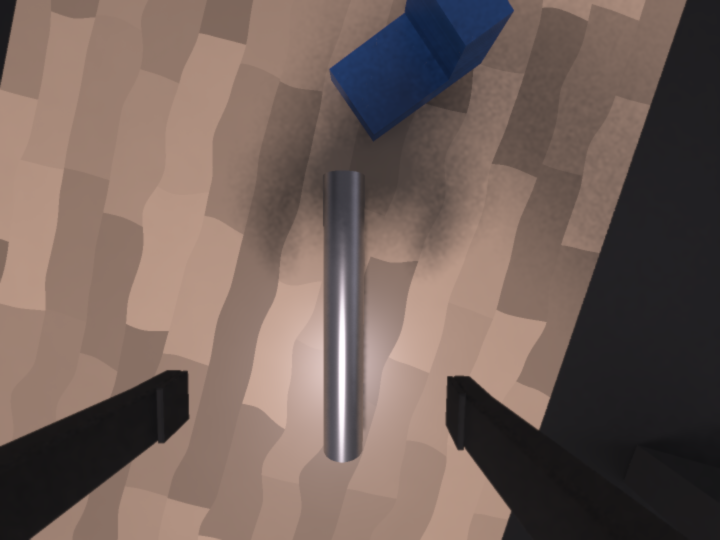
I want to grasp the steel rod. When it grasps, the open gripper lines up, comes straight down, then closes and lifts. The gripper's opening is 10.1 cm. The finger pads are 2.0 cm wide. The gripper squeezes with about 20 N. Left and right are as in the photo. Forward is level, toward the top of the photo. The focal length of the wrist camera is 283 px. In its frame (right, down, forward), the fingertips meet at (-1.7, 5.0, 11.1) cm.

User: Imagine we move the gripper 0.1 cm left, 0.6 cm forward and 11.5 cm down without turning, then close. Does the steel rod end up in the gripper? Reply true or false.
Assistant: true

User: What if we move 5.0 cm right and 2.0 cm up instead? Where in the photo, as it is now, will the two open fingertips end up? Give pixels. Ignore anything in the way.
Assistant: (304, 426) and (619, 433)

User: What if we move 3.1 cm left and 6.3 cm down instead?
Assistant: (201, 343) and (365, 346)

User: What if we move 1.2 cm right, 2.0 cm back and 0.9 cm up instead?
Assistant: (208, 460) and (483, 466)

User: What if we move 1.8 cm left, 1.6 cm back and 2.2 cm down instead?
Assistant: (181, 402) and (392, 407)
